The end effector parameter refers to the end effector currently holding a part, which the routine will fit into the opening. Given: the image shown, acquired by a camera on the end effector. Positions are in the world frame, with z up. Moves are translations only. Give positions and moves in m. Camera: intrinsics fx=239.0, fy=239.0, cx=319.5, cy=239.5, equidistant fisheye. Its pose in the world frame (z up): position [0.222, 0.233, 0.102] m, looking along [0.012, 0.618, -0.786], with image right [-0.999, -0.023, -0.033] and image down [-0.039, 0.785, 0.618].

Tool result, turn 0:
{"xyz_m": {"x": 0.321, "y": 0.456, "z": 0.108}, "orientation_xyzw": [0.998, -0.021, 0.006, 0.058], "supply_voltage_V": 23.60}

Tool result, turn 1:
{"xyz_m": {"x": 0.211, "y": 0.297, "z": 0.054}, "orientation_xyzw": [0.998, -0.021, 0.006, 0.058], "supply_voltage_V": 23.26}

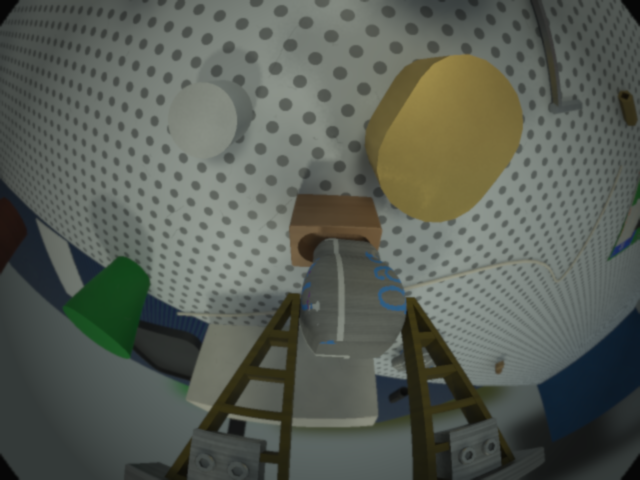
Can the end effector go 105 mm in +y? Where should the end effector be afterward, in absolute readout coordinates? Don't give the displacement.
{"x": 0.211, "y": 0.402, "z": 0.054}
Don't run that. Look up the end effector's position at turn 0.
{"x": 0.321, "y": 0.456, "z": 0.108}
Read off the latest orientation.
[0.998, -0.021, 0.006, 0.058]
